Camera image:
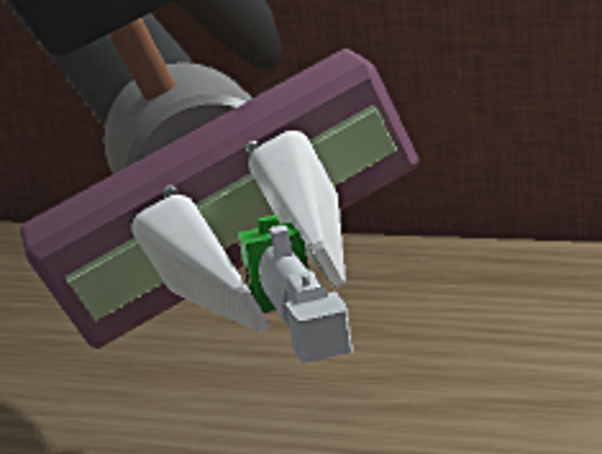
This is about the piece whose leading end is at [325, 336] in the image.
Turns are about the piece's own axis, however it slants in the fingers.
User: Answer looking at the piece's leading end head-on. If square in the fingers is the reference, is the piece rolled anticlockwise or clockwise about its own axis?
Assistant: clockwise

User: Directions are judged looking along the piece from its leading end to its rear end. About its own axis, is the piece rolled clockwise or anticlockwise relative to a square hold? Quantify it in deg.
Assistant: 19° clockwise

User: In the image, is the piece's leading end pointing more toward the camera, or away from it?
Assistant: toward
